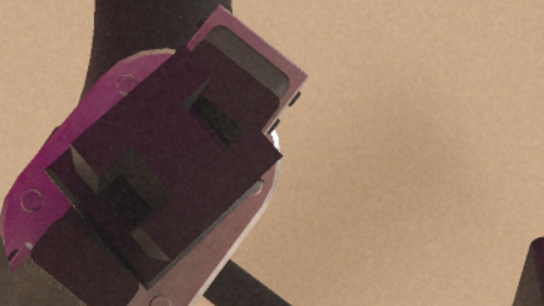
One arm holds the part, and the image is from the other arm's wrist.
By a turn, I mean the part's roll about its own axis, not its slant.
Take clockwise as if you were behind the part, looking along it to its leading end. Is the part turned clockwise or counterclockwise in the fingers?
Counterclockwise
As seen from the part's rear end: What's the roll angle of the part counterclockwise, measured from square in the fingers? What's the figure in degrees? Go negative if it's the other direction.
9.9
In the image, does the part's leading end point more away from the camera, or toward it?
Toward
